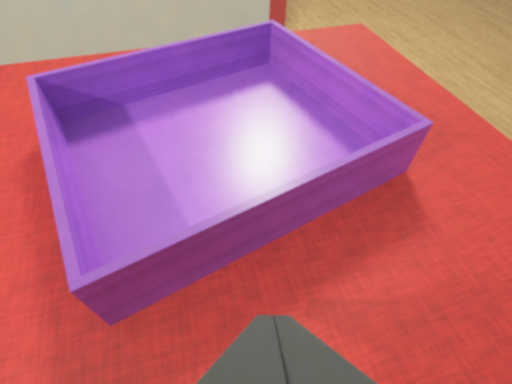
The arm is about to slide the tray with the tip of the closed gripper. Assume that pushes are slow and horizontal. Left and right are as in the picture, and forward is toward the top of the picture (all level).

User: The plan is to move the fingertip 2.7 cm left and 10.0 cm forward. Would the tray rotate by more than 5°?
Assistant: No
